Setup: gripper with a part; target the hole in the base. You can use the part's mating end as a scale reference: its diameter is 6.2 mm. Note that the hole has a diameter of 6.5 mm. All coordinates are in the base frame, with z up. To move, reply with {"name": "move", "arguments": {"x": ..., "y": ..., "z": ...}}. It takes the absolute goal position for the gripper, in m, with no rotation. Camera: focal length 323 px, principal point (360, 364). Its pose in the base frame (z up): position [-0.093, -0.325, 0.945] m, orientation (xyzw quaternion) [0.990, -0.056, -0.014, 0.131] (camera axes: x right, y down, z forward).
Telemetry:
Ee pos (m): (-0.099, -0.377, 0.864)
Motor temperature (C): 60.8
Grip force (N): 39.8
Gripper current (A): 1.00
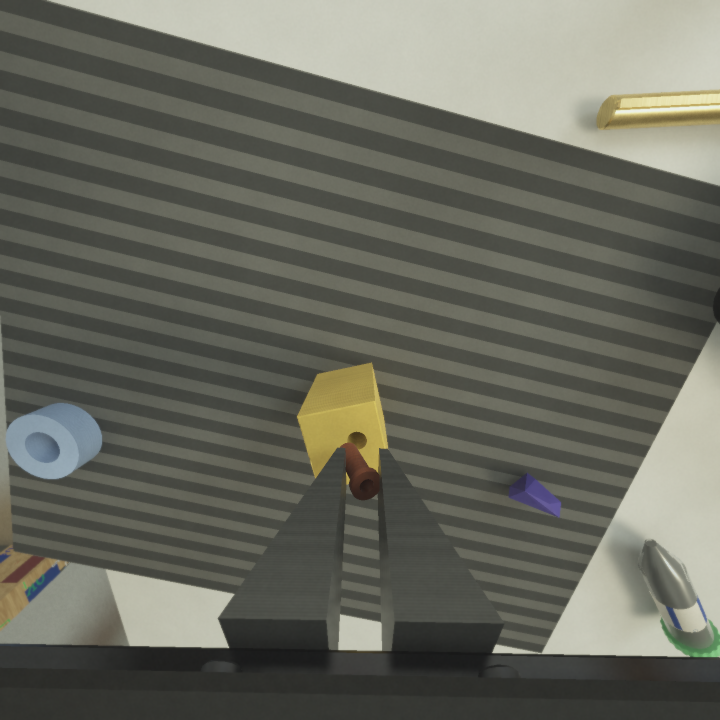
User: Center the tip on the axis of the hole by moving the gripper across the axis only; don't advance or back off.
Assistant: {"name": "move", "arguments": {"x": -0.096, "y": -0.377, "z": 0.864}}
